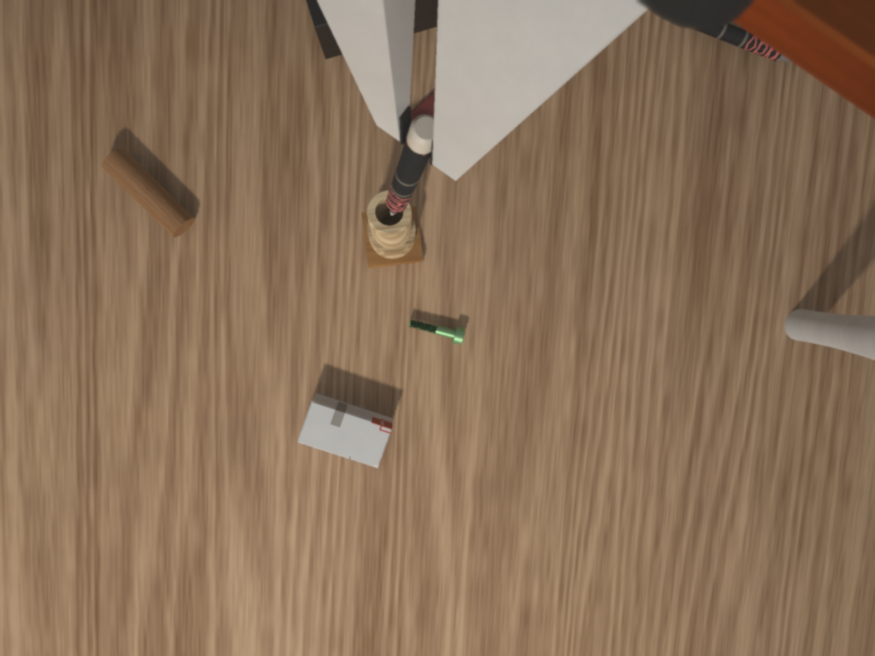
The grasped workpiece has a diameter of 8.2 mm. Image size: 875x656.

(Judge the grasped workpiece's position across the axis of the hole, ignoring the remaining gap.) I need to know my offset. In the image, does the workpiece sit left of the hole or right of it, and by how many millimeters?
Right of it, 1 mm
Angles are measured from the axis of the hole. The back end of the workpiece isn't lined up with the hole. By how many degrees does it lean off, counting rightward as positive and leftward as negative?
+7°
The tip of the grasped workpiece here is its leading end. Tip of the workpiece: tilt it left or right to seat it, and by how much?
Right by 7°
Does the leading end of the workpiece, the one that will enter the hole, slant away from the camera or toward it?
away
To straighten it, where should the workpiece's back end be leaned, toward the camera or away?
It should be leaned away from the camera.
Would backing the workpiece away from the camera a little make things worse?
No
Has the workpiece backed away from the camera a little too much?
No
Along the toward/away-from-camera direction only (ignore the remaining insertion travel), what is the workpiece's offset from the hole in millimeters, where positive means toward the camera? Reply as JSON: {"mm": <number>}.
{"mm": 9}
